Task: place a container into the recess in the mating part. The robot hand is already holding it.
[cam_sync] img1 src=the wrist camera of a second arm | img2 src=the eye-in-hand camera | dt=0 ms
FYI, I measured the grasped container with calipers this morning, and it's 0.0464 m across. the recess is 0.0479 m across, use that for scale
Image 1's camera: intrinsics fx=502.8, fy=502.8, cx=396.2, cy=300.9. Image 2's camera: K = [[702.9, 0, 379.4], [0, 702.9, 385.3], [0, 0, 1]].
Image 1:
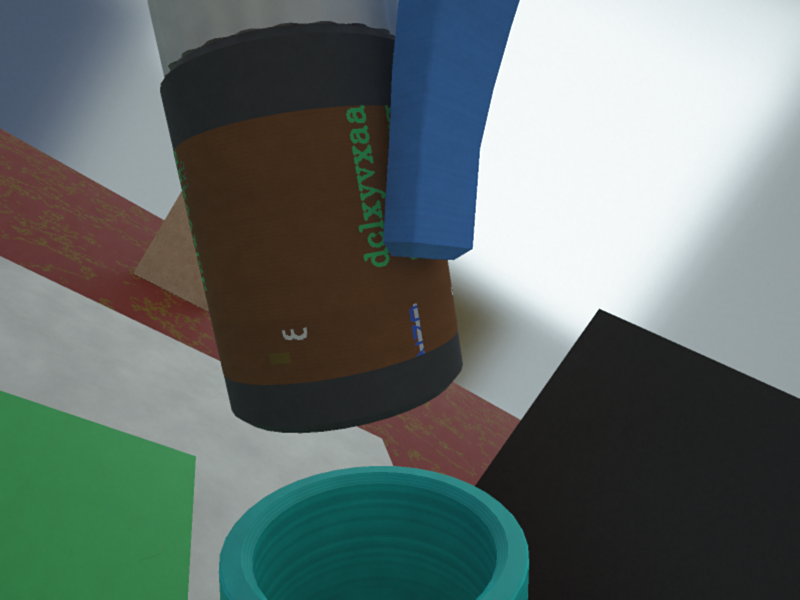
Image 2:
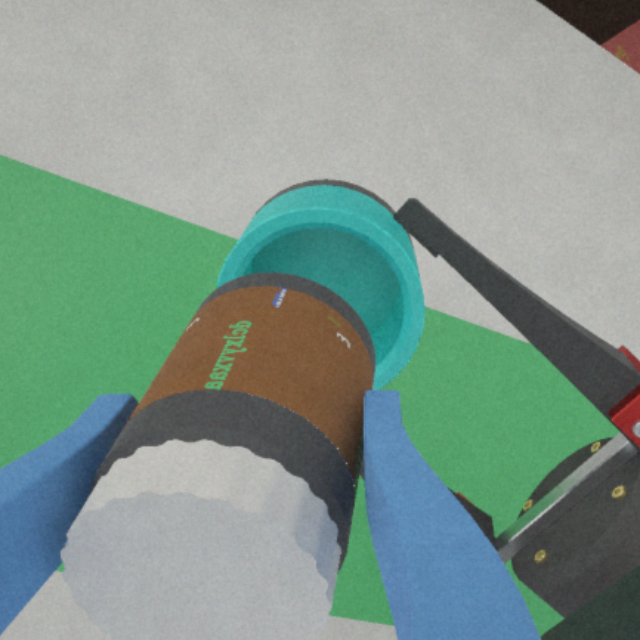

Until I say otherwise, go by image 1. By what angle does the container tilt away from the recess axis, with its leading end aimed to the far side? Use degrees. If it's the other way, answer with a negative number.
+1
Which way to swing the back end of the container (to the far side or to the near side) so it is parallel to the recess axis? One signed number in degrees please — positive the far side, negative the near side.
+1
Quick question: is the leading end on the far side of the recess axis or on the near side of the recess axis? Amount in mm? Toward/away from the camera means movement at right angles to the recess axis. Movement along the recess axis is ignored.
far side, 5.6 mm
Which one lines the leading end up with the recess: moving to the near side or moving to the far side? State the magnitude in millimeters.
near side, 5.6 mm
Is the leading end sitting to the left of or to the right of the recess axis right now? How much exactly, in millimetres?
left, 4.7 mm
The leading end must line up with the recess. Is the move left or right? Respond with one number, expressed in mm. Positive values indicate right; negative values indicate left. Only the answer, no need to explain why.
+4.7
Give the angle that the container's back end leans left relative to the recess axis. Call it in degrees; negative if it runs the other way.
+9
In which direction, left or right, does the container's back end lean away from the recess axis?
left
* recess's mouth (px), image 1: x=375, y=532
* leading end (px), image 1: x=350, y=387
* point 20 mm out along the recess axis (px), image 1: x=374, y=437
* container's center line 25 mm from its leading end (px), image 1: x=328, y=266
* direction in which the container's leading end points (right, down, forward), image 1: [0.16, 0.97, 0.15]
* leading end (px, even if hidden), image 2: x=283, y=354
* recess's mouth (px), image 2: x=320, y=313
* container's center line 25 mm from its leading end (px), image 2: x=261, y=414
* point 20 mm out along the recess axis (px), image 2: x=315, y=340
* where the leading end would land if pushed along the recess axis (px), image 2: x=294, y=313
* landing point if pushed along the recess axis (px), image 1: x=352, y=517
